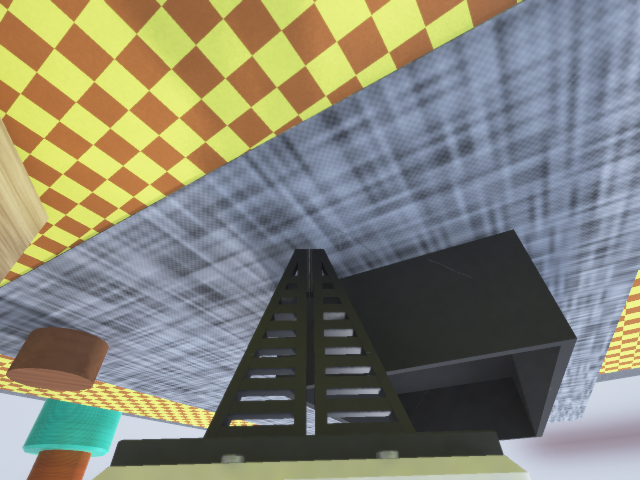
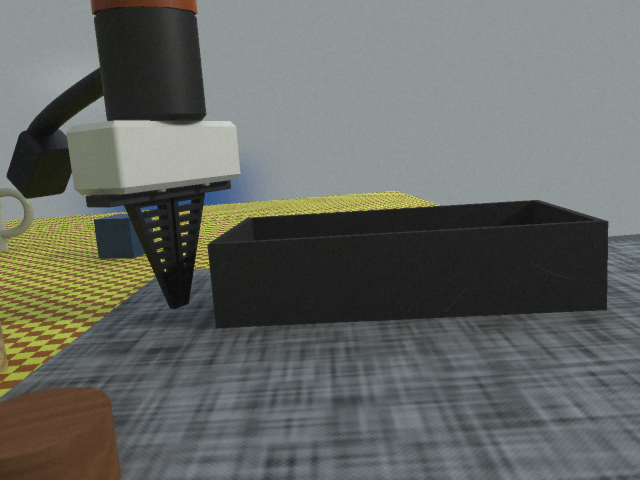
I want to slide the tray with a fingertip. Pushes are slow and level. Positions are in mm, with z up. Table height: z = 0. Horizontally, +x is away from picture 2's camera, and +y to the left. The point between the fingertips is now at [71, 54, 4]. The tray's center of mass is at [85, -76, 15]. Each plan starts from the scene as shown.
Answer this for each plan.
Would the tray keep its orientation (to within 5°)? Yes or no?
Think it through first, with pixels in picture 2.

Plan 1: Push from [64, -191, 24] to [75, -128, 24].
Center of mass: [397, 267]
Path: [606, 247] to [488, 251]
The line of the push goes through the center of mass.
That leaves almost no lever to turn it.
Answer: Yes

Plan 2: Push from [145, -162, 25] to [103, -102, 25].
Center of mass: [397, 267]
Path: [507, 227] to [434, 243]
The line of the push goes through the center of mass.
The fingertip meets that side 51° from head-on, so it slides along it, and the force ends up left of the center of mass.
That turns it clockwise.
Answer: No

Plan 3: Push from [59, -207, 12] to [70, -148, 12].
Center of mass: [397, 267]
Path: [639, 267] to [525, 270]
Looking along the push, its line passes 2 mm left of the center of mass.
That leaves almost no lever to turn it.
Answer: Yes

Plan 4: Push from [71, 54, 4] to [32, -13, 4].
Center of mass: [397, 267]
Path: [179, 306] to [289, 319]
Looking along the push, its line passes 78 mm right of the center of mass.
Pushing on the right turns it counterclockwise.
Answer: No

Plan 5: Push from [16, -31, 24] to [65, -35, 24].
Center of mass: [397, 267]
Path: [323, 287] to [328, 265]
Looking along the push, its line passes 40 mm left of the center of mass.
Pushing on the left turns it clockwise.
Answer: No

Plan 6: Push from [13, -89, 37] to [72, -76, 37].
Center of mass: [397, 267]
Path: [443, 252] to [399, 235]
Looking along the push, its line passes 2 mm left of the center of mass.
That leaves almost no lever to turn it.
Answer: Yes
